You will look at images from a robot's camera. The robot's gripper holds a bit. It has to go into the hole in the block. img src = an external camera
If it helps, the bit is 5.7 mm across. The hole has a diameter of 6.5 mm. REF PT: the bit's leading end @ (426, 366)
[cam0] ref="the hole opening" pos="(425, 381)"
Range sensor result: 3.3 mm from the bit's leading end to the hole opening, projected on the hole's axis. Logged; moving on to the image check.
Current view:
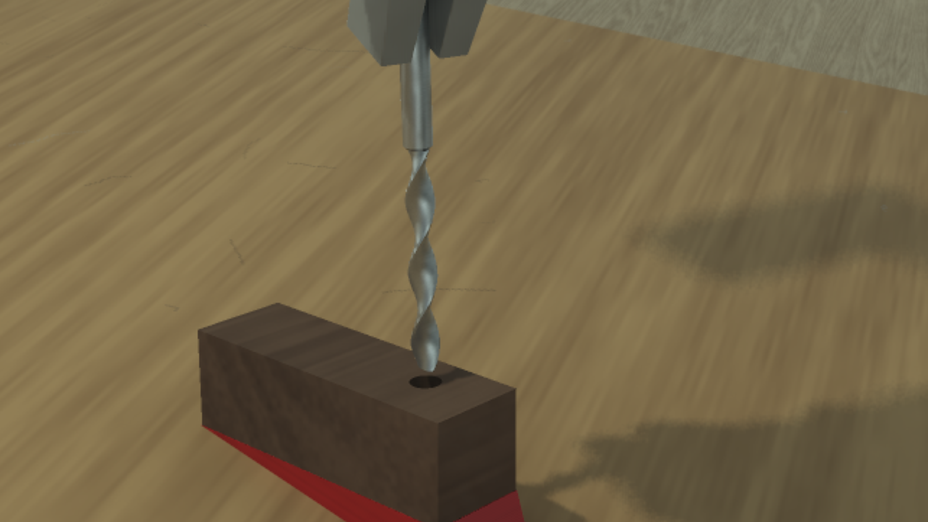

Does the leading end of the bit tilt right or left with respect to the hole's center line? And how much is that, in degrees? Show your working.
Leading end at (426, 366)
50 mm back along its center line: (416, 118)
If it were straight, that would be at (424, 119)
The difference has a component of 7.1 px left
At about 5.38 px/mm, that's 7.1 / 5.38 = 1.3 mm
Its back end leans asin(1.3 / 50) = 1° that way, so its leading end points right
So: Right, 1°
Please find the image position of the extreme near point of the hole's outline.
(425, 388)
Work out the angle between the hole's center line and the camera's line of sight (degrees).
67°
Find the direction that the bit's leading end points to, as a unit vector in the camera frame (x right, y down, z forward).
[0.00, 0.96, 0.28]
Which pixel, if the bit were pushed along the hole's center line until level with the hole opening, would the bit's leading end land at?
(426, 382)
